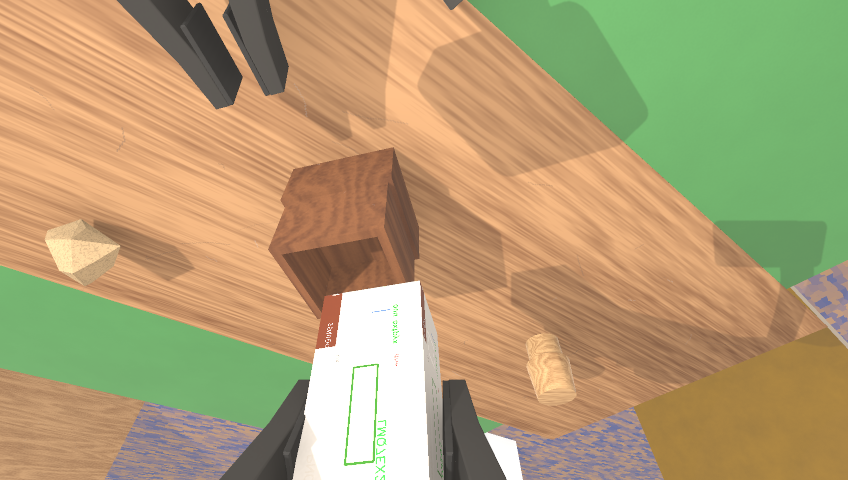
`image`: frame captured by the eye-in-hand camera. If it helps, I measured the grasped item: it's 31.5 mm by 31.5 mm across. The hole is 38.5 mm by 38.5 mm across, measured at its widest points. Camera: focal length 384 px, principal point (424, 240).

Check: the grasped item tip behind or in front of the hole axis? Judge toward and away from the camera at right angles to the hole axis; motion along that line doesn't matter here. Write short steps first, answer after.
Tip at (384, 313), hole at (346, 278)
Gap along the axis ≈ 24.4 mm
Pushed straight in, it lands at (388, 263)
Its miss has a component of 19.8 px toward the viewer
Scale that way ≈ 1.67 px/mm
Offset = 19.8 / 1.67 = 11.9 mm
So: In front
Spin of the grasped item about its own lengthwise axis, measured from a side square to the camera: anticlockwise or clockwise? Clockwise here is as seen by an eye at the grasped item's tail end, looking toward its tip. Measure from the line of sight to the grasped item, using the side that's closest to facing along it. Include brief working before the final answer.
Across its tip, its midline runs from (343, 320) to (426, 307)
Square to the camera, that would run from (341, 313) to (427, 314)
So it's rolled about 16° anticlockwise
So: Anticlockwise
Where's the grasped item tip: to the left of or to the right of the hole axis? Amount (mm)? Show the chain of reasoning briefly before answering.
Tip at (384, 313), hole at (346, 278)
Gap along the axis ≈ 24.4 mm
Pushed straight in, it lands at (388, 263)
Its miss has a component of 39.3 px to the right
Scale that way ≈ 2.5 px/mm
Offset = 39.3 / 2.5 = 15.7 mm
So: Right, 15.7 mm
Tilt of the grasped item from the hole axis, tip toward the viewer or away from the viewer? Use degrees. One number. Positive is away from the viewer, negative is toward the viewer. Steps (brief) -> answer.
Tip at (384, 313)
30 mm back along its center line: (381, 399)
If it were straight, that would be at (379, 398)
The difference has a component of 1.3 px away from the viewer
At about 1.57 px/mm, that's 1.3 / 1.57 = 0.8 mm
Its tail end leans asin(0.8 / 30) = 2° that way, so its tip points toward the viewer
So: -2
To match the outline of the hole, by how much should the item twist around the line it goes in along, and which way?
Anticlockwise, 2°.
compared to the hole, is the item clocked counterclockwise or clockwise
clockwise
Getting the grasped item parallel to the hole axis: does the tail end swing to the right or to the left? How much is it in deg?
Left, 2°
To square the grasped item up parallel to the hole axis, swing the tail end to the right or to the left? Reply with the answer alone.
Left
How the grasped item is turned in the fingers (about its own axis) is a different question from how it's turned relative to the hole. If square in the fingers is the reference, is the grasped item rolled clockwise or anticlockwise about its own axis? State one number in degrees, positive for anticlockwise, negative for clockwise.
10
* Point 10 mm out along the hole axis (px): (343, 297)
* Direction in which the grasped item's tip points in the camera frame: [-0.04, -0.70, 0.71]
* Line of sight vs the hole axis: 49°
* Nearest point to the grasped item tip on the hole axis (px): (338, 329)
